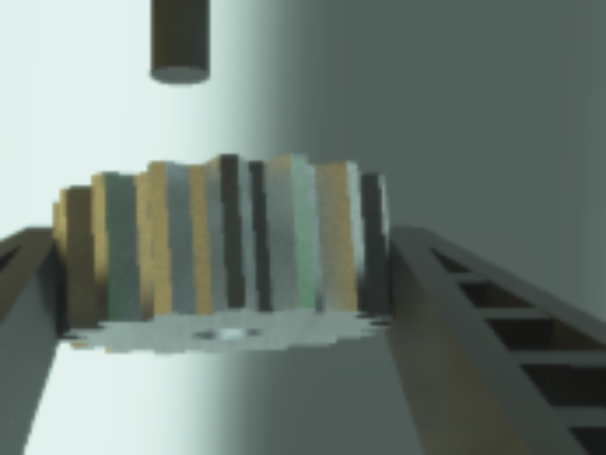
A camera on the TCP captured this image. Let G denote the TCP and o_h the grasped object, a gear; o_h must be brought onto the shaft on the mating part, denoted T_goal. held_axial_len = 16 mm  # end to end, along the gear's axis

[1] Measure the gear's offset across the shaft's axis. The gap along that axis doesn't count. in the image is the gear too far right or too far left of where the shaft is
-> too far right
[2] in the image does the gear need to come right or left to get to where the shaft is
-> left
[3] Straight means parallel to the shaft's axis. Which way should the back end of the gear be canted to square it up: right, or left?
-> It should be canted left.
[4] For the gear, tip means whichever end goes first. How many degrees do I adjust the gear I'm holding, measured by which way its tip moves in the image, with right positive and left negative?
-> 3°
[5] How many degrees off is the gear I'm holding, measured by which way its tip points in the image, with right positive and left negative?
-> -3°
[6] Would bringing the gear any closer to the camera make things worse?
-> No
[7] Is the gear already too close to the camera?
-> No
